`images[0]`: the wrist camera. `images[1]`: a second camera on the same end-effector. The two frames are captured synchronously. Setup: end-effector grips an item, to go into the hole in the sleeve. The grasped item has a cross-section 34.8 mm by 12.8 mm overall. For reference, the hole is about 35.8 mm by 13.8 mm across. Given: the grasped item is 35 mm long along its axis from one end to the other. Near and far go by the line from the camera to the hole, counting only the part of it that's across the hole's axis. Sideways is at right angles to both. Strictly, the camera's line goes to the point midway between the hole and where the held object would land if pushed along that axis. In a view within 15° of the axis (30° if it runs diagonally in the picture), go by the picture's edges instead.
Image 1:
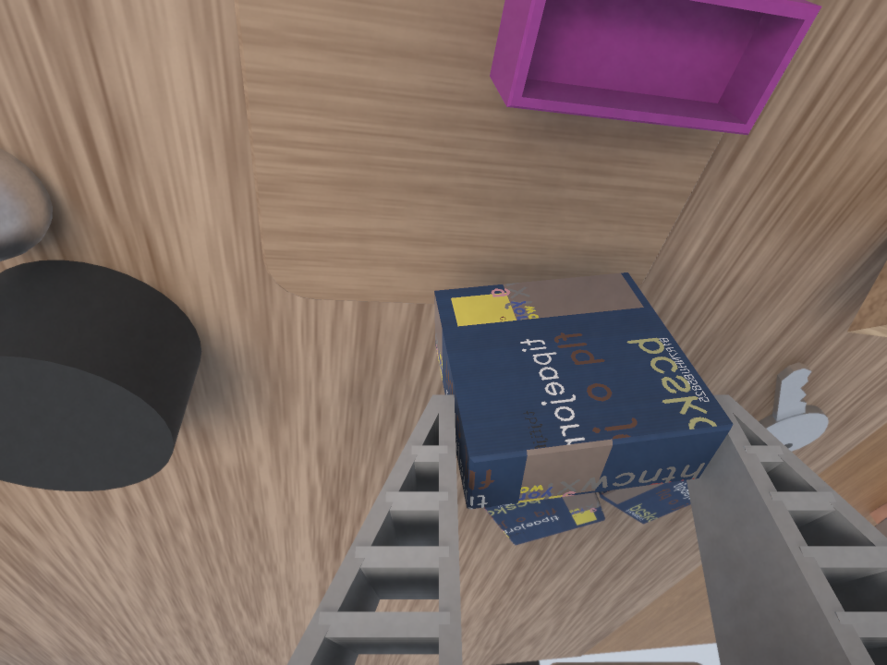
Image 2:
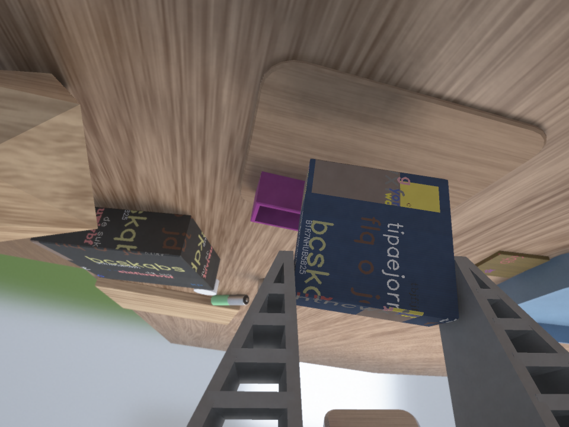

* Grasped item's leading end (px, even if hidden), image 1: [528, 307]
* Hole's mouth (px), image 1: [660, 59]
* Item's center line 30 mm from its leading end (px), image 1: [583, 442]
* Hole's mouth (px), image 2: [302, 223]
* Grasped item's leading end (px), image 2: [371, 180]
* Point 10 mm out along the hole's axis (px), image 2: [299, 247]
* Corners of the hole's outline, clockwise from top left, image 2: [259, 205], [353, 225], [339, 238], [254, 221]
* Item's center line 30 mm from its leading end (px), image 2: [367, 291]
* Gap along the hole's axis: 3.8 mm
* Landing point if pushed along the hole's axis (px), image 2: [371, 169]
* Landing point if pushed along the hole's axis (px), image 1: [523, 294]
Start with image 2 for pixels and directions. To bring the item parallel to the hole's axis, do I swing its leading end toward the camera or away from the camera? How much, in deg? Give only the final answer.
Away, 1°
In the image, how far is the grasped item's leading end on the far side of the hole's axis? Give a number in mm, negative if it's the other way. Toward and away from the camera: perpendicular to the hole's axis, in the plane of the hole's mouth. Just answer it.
-37.1
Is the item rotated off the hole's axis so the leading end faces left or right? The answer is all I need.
Right
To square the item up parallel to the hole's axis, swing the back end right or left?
Right
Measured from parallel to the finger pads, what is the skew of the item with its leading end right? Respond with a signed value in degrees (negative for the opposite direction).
8
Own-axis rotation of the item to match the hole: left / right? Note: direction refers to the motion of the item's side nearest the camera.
Right
